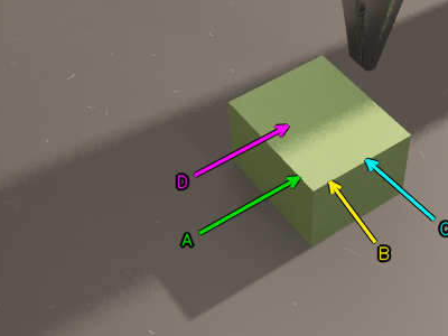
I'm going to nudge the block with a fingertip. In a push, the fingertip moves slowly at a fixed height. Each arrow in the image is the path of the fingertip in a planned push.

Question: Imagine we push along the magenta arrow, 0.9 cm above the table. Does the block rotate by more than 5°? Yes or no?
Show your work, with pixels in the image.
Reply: The push goes from (195, 174) to (286, 126).
In the image, it goes mostly right.
The center of mass is at (317, 148). Projected to the push's height, it's at (316, 163).
The push's line passes above the center of mass.
Pushing right, above the center of mass, turns it clockwise.
Answer: Yes
